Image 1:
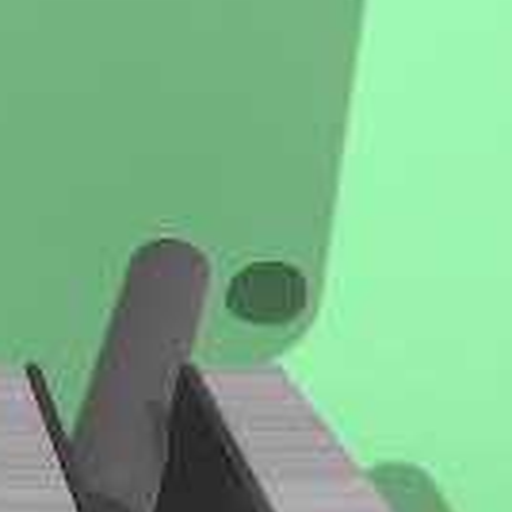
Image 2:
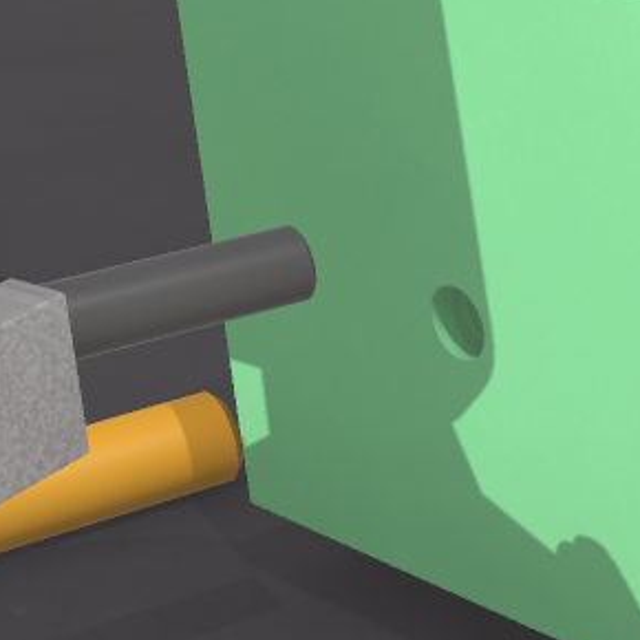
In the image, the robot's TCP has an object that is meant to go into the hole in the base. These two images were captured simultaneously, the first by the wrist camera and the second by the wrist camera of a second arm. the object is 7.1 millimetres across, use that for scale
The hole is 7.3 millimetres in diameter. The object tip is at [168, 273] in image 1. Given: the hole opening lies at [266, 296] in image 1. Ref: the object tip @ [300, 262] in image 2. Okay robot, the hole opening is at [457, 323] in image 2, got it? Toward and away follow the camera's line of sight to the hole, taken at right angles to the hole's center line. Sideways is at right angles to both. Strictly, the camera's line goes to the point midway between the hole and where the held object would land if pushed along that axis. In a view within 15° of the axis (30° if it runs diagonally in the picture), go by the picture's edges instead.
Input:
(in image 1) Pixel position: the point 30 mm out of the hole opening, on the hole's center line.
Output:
[319, 481]
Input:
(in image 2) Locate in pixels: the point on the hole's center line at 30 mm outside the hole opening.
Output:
[175, 435]
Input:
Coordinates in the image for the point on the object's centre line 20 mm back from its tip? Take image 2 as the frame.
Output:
[81, 316]
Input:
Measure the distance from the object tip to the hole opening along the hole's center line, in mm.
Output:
8 mm
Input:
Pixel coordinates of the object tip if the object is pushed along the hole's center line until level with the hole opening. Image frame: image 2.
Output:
[376, 235]
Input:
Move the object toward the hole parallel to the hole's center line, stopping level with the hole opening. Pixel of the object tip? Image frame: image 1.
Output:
[160, 230]
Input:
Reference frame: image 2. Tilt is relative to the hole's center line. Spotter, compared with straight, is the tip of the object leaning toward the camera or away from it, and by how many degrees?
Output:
Toward the camera, 11°
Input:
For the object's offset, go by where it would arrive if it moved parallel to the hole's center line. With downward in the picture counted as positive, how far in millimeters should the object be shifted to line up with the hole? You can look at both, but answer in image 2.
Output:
+10 mm
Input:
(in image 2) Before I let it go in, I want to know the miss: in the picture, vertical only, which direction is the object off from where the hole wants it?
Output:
Up
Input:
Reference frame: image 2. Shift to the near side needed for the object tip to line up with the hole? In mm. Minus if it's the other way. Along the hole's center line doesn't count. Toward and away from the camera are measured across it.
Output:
+7
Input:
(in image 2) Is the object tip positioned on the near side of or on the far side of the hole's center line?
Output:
Far side
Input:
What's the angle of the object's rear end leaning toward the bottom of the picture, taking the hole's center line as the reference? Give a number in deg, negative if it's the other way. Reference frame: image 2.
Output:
-6
